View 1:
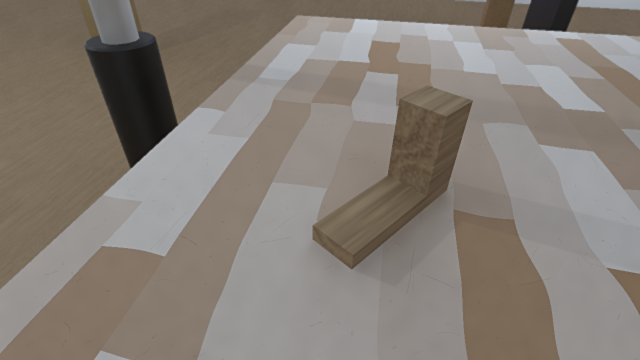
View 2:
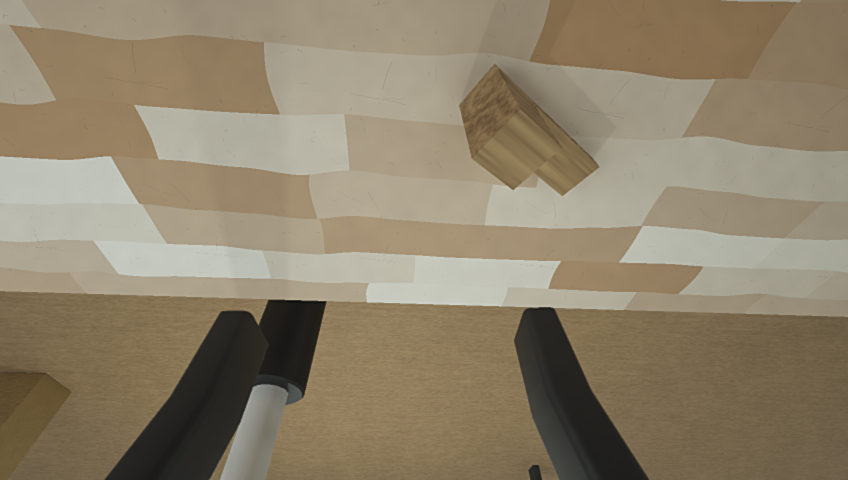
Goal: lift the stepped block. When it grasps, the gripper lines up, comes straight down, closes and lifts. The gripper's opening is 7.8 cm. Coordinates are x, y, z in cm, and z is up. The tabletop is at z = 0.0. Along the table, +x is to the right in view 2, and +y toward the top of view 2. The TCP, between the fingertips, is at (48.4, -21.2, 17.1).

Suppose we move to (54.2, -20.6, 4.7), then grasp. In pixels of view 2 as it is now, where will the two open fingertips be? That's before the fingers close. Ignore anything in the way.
(436, 129) and (575, 128)

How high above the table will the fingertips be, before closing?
4.7 cm

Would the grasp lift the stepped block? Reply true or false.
true

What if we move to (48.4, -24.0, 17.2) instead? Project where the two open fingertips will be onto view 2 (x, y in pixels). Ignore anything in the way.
(285, 378) and (504, 375)

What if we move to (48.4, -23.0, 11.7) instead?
(313, 249) and (484, 247)
